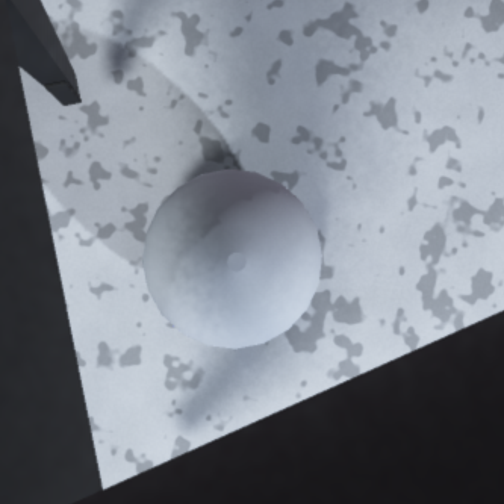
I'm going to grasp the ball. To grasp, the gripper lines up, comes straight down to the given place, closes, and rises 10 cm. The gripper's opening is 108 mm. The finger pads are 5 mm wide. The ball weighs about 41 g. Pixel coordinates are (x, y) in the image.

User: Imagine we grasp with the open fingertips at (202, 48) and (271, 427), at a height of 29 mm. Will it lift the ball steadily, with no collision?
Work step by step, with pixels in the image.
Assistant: Way in: clear.
The fingers overlap it by 22 mm from their tips.
Width at the pads: 48 mm
Once gripped, the pads press on it about 10° from head-on.
Weight: about 41 g
Center of mass: (232, 258), 3 mm horizontally from the middle of where it's gripped
The pads can hold that.
Answer: Yes.
